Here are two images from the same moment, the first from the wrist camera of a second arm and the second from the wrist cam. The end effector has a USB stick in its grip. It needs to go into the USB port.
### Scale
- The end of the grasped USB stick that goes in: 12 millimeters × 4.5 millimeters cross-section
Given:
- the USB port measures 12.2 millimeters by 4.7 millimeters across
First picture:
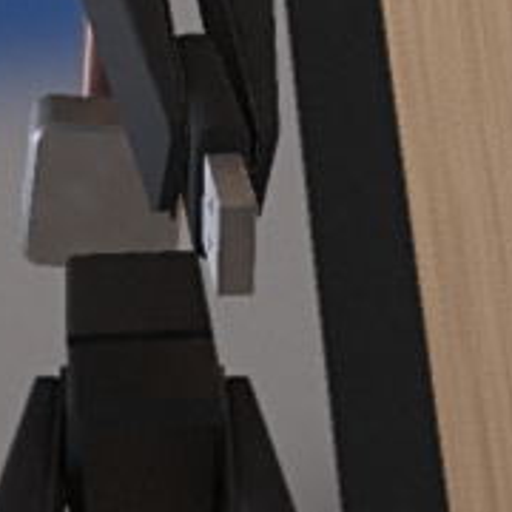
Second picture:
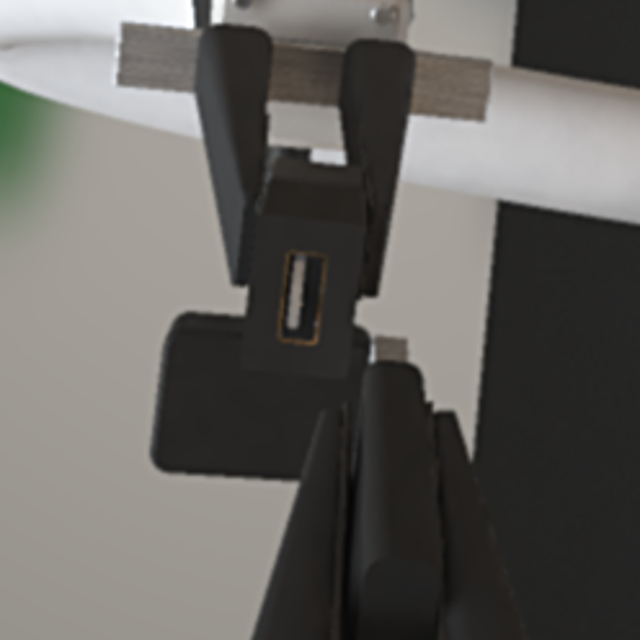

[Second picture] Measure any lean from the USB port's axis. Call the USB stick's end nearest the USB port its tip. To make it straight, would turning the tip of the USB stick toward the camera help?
Yes
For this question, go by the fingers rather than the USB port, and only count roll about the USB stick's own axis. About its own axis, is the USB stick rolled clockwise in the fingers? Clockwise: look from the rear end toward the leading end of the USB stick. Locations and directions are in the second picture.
Yes
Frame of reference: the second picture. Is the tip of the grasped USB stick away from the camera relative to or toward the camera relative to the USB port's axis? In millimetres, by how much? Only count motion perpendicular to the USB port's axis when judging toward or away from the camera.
Away, 9.0 mm
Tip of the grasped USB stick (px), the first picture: (236, 251)
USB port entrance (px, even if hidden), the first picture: (133, 337)
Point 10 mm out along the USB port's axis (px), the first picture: (128, 281)
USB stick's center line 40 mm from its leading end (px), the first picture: (194, 99)
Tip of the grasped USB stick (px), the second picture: (385, 379)
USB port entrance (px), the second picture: (302, 297)
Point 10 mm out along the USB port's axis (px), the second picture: (297, 335)
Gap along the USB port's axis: 3.7 mm
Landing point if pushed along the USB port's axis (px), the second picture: (384, 363)
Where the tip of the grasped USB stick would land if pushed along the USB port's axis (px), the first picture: (241, 271)
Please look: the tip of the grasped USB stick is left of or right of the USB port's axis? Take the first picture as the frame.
Right
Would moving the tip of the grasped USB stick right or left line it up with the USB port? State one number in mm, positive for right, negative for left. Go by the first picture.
-13.2
